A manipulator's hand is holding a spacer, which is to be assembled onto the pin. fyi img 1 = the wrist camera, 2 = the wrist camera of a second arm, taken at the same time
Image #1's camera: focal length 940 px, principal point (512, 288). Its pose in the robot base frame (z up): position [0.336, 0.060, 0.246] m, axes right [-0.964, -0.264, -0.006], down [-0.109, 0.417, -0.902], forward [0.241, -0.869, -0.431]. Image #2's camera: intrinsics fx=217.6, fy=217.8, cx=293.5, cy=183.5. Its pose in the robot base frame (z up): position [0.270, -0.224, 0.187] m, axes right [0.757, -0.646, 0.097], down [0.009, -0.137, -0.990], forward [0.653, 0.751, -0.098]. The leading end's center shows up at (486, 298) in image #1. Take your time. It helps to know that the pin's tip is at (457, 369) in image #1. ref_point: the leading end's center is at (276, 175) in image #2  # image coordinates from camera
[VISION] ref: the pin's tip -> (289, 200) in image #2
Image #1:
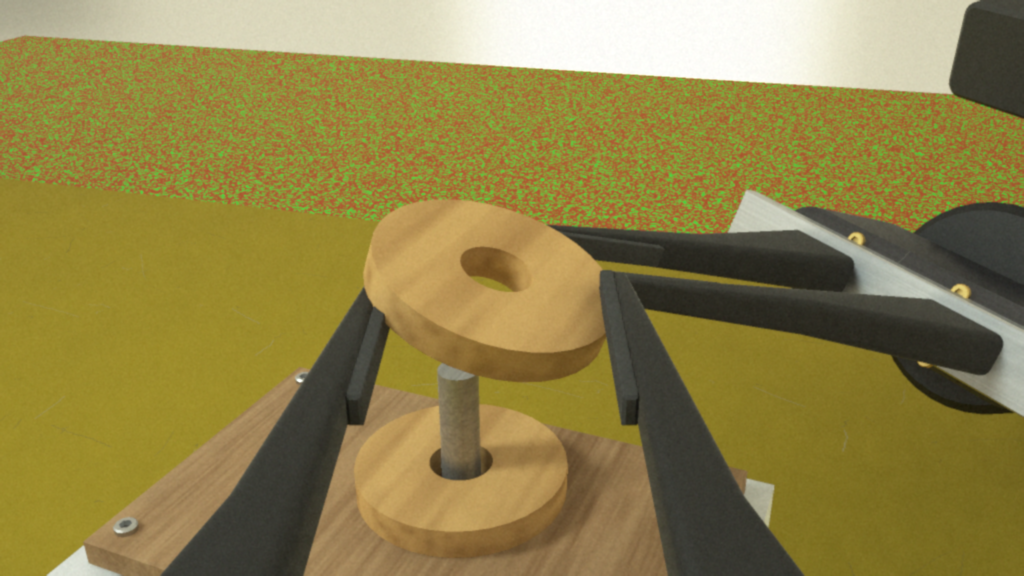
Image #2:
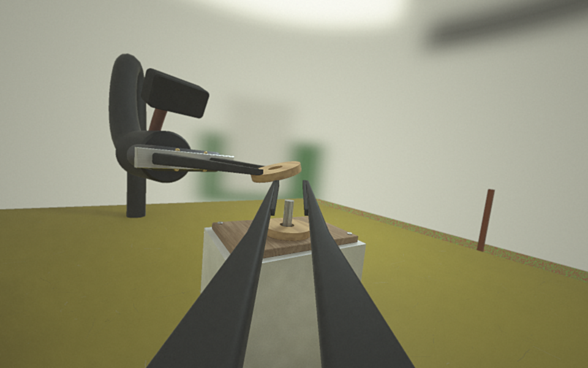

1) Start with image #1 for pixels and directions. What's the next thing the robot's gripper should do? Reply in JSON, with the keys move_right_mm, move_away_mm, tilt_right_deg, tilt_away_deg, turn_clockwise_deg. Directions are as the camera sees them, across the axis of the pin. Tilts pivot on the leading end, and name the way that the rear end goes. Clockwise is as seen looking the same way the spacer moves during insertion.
{"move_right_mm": -5.4, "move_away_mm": 11.3, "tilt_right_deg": -17, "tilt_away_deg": 9, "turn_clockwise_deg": 0}
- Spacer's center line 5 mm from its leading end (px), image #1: (494, 275)
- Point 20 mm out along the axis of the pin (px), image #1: (454, 273)
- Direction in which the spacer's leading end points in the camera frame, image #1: [-0.29, 0.79, 0.54]
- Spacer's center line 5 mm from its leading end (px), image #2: (275, 169)
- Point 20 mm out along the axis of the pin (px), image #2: (291, 176)
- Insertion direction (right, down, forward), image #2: [-0.10, 0.99, 0.10]
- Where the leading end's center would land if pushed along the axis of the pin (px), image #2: (274, 198)
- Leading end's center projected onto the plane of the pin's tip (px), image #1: (488, 400)
